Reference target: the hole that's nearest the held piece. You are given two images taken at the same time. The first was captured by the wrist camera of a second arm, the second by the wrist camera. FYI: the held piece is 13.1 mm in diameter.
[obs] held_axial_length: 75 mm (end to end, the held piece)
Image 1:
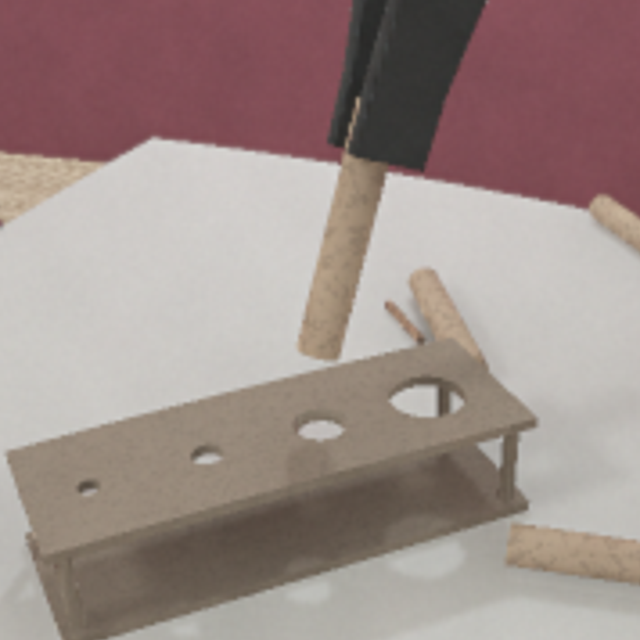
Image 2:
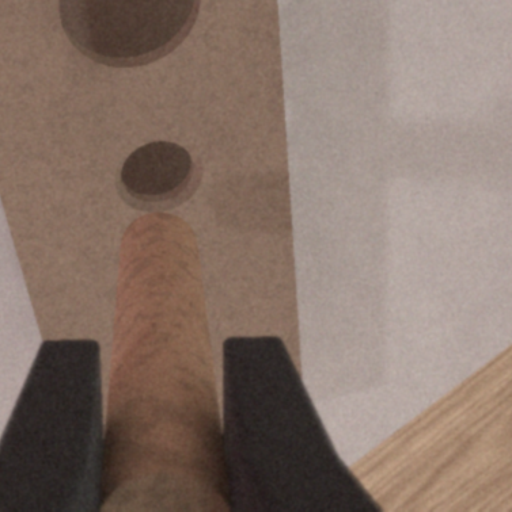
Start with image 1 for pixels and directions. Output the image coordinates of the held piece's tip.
(317, 353)

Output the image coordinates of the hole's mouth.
(320, 423)

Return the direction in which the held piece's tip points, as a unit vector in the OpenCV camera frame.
[-0.24, 0.88, 0.42]

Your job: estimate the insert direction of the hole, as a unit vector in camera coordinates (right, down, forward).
[0.02, 0.76, 0.65]

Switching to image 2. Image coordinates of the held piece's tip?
(159, 248)

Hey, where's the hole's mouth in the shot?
(158, 176)

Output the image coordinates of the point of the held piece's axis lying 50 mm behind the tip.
(162, 398)

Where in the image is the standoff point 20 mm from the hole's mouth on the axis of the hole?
(180, 242)

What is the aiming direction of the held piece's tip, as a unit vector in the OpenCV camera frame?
[0.03, -0.30, 0.95]

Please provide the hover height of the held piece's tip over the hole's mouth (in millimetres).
22.0 mm

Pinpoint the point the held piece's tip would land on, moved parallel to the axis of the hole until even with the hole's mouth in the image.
(137, 174)

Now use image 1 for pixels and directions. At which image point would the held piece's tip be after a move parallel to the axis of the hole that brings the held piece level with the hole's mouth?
(320, 416)

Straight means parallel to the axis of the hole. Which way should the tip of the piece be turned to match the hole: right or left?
Right

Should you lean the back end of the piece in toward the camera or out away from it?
toward

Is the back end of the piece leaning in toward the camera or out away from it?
away

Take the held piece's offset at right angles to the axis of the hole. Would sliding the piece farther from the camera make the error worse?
Yes

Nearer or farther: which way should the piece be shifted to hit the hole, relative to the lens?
Nearer

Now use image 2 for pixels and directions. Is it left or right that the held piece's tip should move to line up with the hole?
Right

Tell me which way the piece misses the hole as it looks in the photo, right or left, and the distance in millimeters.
Left, 3.8 millimeters

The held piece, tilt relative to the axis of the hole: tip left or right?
Right
